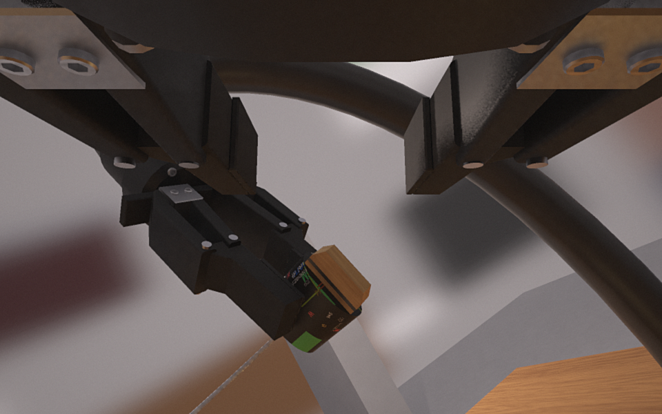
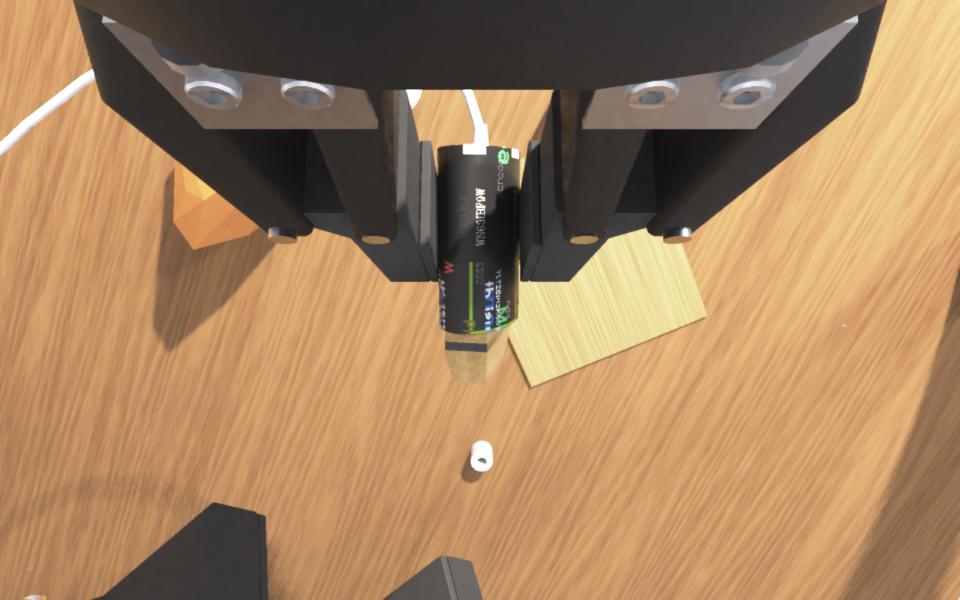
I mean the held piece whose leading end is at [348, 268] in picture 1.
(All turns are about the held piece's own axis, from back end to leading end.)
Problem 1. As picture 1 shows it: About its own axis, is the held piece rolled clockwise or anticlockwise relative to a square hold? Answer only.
Anticlockwise
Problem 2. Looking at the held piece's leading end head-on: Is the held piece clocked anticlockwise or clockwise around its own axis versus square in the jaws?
Anticlockwise
